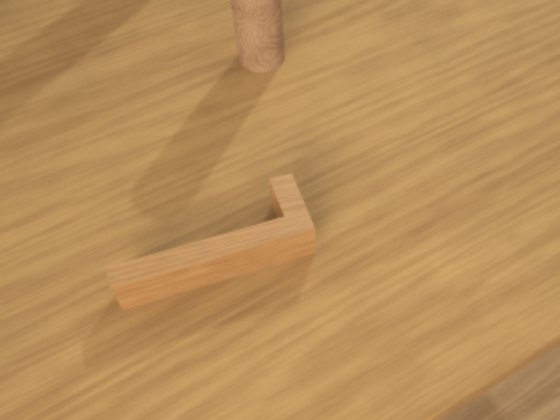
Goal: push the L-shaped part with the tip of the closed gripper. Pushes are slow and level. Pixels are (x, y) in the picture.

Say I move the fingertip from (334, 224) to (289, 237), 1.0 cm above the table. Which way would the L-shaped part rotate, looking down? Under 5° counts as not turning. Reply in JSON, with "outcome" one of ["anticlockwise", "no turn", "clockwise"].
{"outcome": "no turn"}
